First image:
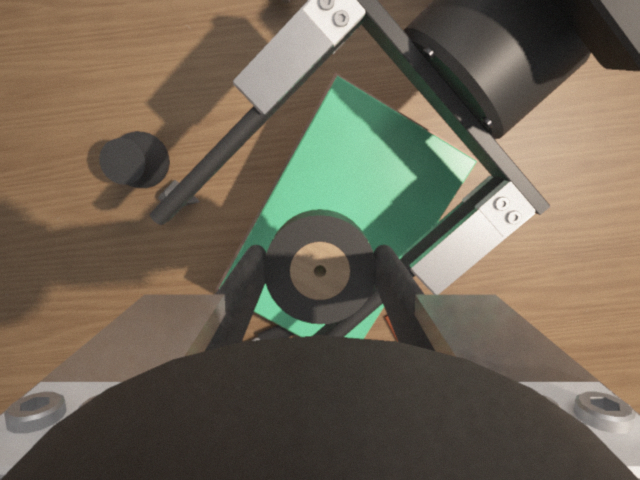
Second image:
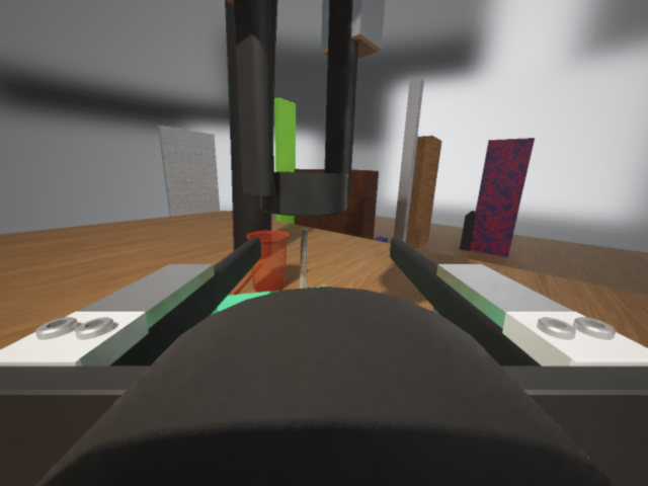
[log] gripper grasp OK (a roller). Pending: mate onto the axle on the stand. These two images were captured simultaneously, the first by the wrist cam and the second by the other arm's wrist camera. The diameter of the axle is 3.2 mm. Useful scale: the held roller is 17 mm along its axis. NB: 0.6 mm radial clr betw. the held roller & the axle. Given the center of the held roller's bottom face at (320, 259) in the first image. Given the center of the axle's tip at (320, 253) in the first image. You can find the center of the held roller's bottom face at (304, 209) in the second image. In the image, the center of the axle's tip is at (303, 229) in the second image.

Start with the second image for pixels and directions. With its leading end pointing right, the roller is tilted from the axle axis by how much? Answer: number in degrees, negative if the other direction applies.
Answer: 0
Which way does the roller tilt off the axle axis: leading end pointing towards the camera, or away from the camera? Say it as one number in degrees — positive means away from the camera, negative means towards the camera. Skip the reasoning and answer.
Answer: 0
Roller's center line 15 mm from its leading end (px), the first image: (320, 269)
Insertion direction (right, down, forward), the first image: [0.00, -0.20, 0.98]
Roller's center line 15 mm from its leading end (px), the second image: (304, 176)
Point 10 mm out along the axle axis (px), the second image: (304, 208)
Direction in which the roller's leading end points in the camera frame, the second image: [-0.03, 0.97, 0.24]
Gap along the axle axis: 9.6 mm
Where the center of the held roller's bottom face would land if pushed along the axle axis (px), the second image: (303, 229)
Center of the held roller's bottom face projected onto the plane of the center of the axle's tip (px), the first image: (320, 253)
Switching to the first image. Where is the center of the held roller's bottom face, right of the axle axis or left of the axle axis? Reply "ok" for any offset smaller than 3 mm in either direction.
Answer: ok
